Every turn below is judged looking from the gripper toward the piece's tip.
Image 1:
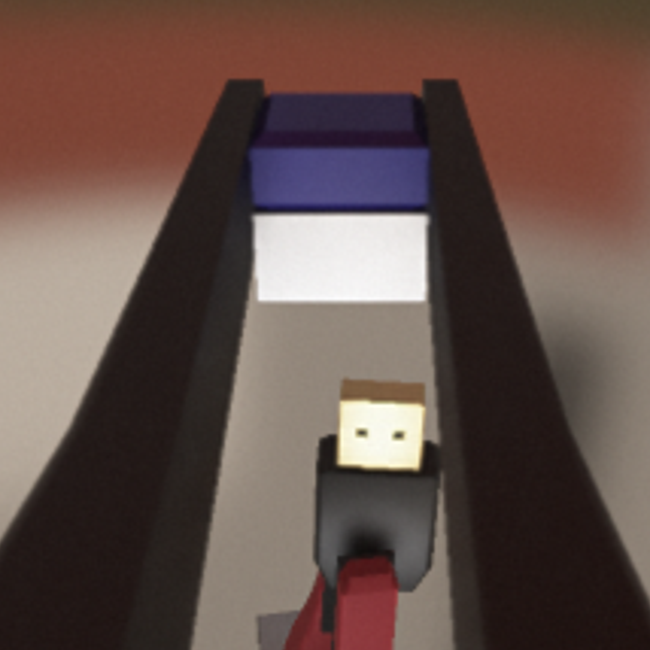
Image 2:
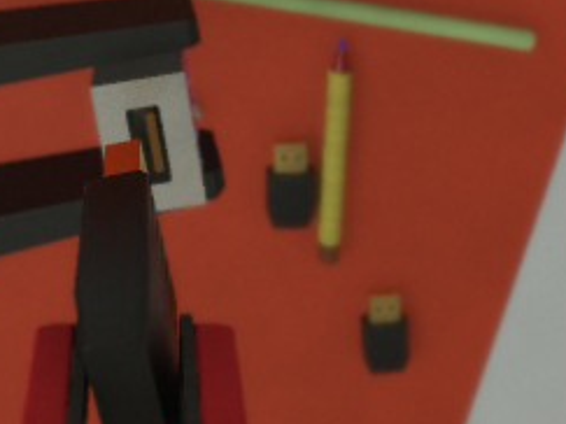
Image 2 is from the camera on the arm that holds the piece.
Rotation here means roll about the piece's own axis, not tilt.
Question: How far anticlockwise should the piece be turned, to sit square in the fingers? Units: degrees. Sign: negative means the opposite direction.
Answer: -12
